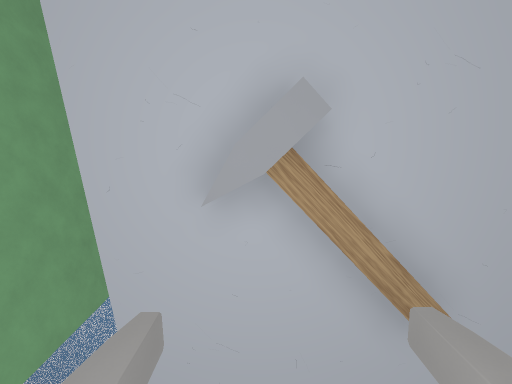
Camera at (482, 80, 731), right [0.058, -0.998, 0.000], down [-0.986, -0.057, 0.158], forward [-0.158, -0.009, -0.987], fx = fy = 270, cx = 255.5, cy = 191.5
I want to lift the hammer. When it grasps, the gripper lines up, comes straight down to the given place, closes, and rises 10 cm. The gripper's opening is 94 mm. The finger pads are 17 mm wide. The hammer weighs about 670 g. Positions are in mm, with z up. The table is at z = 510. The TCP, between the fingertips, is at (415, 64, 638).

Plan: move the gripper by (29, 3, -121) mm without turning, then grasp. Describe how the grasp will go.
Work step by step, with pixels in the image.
Open fingertips: (210, 198) and (326, 195)
Their height above the table: 7 mm
Way in: a finger hits the hammer at (200, 207).
Answer: A finger hits the hammer on the way in.
